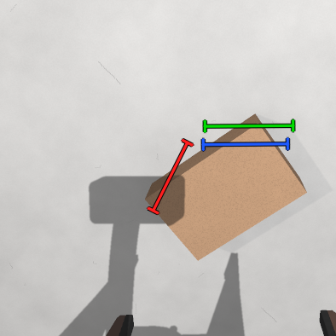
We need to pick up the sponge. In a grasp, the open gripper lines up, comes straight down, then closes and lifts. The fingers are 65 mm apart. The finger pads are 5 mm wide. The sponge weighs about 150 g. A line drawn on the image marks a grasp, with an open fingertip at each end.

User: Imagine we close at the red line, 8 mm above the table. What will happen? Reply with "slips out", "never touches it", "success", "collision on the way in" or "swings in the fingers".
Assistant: slips out
